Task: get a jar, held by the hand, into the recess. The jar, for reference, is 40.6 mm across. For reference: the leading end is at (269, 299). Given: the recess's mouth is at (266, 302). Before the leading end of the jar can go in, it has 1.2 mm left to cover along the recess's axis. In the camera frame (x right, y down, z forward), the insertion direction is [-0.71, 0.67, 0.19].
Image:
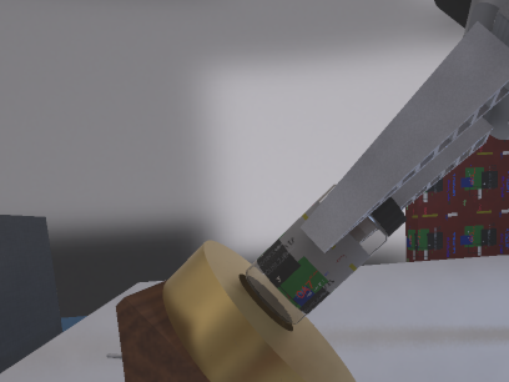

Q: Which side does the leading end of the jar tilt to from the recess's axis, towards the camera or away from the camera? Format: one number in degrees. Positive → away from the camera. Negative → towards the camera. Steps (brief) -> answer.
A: If it were straight, the jar would be seen about 79° from end-on
It's seen about 79° from end-on
Its rear end leans 79 - 79 = 0°
Final answer: 0
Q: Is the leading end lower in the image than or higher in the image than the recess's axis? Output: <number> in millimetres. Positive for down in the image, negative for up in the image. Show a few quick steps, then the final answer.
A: Leading end at (269, 299), recess at (266, 302)
Gap along the axis ≈ 1.2 mm
Pushed straight in, it lands at (267, 300)
Its miss has a component of 0.1 px up in the image
Scale that way ≈ 1.84 px/mm
Offset = 0.1 / 1.84 = 0.1 mm
Final answer: -0.1
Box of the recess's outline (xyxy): [238, 273, 293, 331]
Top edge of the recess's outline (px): (239, 274)
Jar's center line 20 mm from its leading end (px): (295, 274)
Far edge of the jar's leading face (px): (273, 295)
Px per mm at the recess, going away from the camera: 0.4
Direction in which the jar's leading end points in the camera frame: [-0.71, 0.67, 0.19]
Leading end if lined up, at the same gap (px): (268, 300)
